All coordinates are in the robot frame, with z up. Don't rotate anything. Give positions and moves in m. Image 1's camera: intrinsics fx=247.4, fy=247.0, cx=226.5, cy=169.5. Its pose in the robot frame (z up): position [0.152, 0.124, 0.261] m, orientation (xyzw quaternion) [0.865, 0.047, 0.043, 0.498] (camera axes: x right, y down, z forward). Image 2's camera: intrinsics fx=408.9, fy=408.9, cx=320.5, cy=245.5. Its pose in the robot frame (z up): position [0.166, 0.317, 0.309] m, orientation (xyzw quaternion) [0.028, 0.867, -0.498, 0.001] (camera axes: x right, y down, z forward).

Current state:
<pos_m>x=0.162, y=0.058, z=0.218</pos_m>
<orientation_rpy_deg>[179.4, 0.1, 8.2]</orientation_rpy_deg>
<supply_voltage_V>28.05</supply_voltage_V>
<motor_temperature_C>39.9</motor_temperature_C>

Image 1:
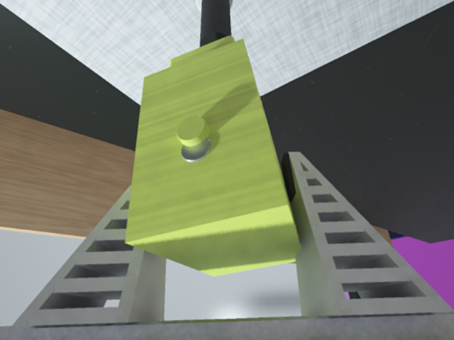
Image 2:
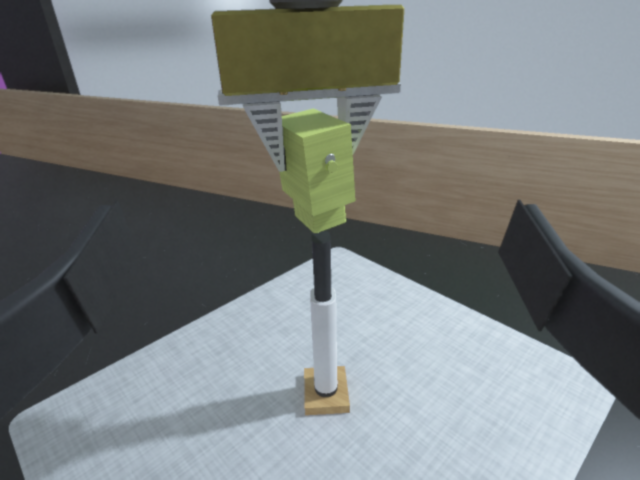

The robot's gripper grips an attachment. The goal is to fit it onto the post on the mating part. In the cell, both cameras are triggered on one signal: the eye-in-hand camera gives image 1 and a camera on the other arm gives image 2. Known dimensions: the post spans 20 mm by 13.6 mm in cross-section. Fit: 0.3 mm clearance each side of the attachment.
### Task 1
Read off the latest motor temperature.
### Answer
39.9 C
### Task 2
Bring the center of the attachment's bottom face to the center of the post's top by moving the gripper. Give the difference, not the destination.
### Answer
x=0.000, y=0.003, z=-0.013
